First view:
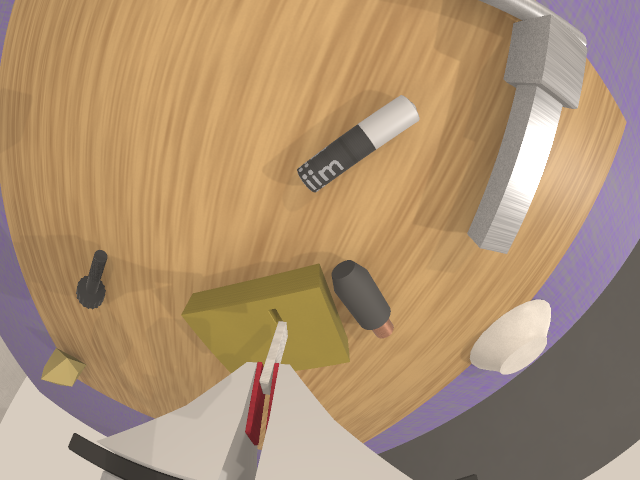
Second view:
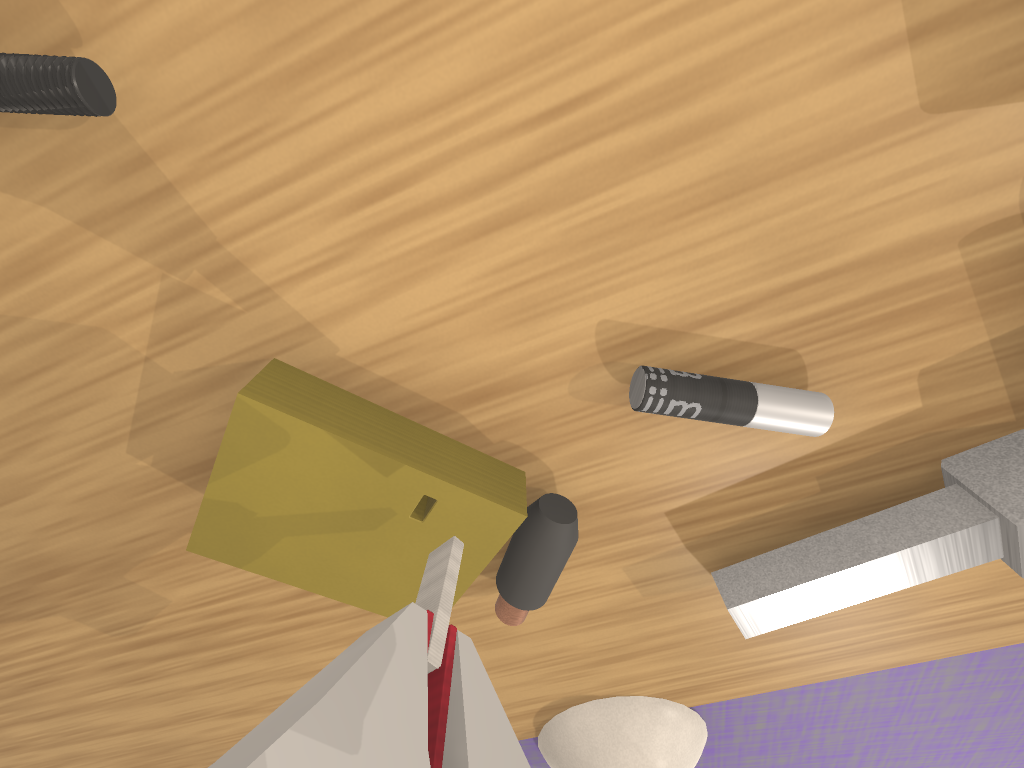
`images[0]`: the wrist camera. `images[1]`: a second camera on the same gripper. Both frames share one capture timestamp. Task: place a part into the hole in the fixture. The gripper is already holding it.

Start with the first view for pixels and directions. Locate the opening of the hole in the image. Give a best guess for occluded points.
(275, 316)
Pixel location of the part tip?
(283, 328)
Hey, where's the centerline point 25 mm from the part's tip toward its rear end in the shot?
(267, 382)
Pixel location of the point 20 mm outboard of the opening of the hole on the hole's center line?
(269, 354)
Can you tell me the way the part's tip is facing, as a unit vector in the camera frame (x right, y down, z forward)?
[0.11, -0.45, 0.89]
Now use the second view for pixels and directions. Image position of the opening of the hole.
(422, 509)
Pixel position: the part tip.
(446, 547)
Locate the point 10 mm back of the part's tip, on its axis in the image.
(438, 585)
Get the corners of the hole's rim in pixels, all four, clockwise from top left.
(423, 495), (436, 500), (422, 522), (409, 517)
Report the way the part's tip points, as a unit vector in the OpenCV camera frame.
[0.04, -0.39, 0.92]
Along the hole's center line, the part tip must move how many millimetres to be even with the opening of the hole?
10.9 mm
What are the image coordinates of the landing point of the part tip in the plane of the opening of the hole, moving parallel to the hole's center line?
(452, 510)
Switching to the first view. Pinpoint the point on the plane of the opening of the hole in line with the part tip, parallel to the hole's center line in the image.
(286, 308)
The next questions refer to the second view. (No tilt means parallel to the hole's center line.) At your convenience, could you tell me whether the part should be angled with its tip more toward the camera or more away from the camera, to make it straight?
Toward
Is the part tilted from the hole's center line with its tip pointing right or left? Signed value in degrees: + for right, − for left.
4
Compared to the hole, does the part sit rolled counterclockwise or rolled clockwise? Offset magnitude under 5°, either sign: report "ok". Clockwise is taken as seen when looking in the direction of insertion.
clockwise
